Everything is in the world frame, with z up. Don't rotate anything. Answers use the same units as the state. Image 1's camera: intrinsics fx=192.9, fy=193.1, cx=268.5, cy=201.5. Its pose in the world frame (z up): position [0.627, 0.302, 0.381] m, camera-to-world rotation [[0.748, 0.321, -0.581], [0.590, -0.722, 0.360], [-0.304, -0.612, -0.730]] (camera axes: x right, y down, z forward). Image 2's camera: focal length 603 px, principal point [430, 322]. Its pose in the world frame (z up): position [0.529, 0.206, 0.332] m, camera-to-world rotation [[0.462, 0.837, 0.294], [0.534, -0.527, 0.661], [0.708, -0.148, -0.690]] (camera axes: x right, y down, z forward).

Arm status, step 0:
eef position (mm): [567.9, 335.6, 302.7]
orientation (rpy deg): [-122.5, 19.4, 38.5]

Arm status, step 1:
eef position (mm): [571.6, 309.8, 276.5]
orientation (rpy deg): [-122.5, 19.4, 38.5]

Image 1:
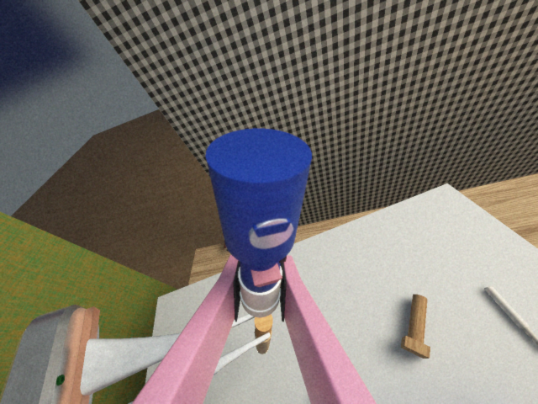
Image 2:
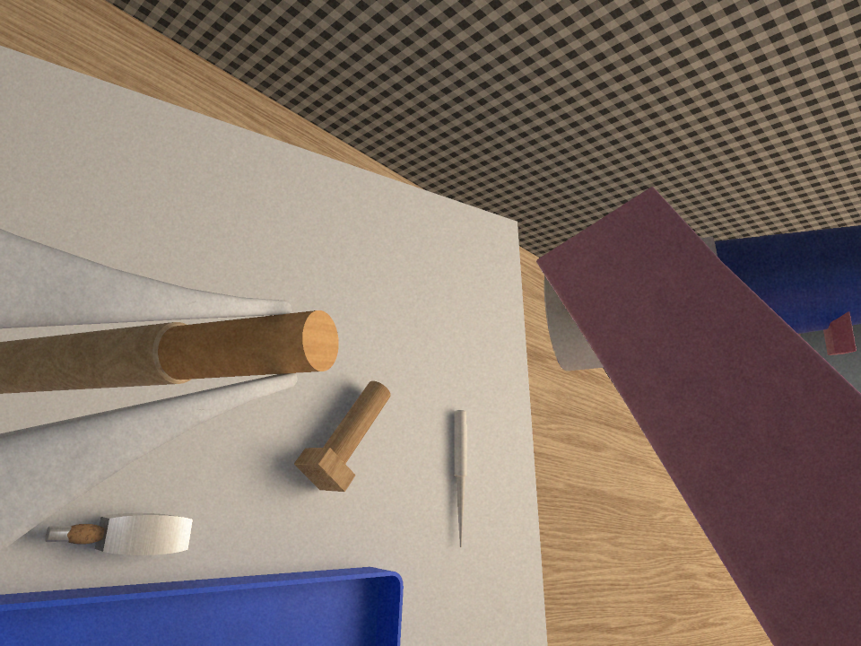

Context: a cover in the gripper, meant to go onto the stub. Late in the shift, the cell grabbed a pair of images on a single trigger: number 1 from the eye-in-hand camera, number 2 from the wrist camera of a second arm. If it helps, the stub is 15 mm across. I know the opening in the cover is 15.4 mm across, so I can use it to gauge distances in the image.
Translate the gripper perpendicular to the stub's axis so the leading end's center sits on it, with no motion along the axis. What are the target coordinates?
[573.5, 311.1, 275.7]
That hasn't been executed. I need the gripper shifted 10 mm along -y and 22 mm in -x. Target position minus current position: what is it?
[-22.0, -10.0, 0.0]
